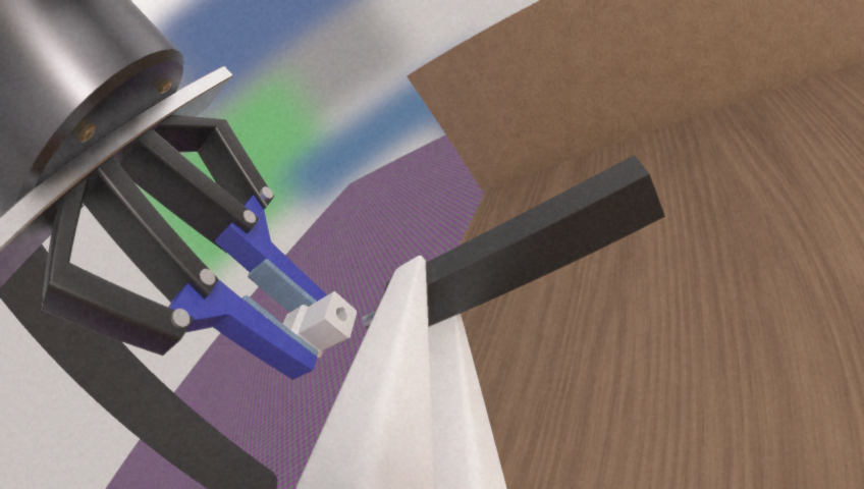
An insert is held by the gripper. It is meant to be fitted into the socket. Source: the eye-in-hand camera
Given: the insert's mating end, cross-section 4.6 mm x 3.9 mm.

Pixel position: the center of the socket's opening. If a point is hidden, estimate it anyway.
[341, 314]
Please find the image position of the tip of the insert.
[366, 322]
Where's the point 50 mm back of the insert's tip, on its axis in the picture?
[529, 246]
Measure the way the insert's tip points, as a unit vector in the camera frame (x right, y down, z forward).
[-0.81, 0.43, 0.39]
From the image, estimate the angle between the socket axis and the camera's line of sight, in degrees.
51°
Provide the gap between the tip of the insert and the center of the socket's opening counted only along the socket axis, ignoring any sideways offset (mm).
9 mm
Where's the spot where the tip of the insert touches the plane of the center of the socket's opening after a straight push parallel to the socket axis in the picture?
[343, 334]
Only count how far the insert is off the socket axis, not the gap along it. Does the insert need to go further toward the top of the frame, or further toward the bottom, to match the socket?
Further toward the top
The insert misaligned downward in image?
Yes
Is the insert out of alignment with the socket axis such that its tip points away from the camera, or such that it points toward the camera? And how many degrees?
toward, 1°
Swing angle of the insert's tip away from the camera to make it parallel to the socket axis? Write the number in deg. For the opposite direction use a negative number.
+1
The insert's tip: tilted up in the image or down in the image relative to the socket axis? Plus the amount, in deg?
up, 2°
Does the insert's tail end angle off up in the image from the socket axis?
no
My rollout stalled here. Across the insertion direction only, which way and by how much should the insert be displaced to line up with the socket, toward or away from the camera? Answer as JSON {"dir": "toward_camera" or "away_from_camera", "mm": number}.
{"dir": "away_from_camera", "mm": 3}
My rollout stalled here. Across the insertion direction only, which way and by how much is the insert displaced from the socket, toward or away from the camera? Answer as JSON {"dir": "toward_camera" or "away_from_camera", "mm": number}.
{"dir": "toward_camera", "mm": 3}
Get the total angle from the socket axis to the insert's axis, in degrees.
2°
